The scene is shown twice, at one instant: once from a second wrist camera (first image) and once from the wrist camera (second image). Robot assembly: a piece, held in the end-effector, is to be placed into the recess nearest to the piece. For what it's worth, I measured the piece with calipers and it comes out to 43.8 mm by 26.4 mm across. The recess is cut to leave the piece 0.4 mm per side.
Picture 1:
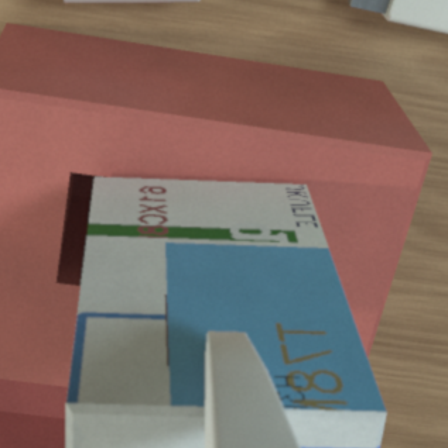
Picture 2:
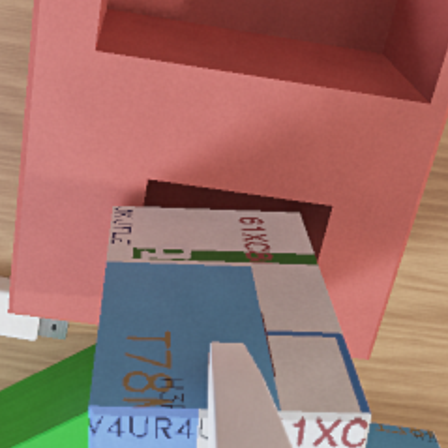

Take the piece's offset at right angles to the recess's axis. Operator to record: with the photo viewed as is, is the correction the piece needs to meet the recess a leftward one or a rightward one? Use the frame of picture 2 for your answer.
Rightward

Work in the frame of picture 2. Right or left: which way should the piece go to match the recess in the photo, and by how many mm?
Right, 7.0 mm

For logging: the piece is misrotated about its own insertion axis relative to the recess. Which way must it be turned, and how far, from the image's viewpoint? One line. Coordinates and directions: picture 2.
clockwise 7 degrees

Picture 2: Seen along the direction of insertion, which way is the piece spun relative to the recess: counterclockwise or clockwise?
It's spun counterclockwise.

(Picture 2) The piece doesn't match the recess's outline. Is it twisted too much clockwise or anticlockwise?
anticlockwise

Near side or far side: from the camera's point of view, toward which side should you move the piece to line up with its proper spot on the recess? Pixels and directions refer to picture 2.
Near side

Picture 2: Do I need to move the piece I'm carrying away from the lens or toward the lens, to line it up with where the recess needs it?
I need to move it toward the lens.
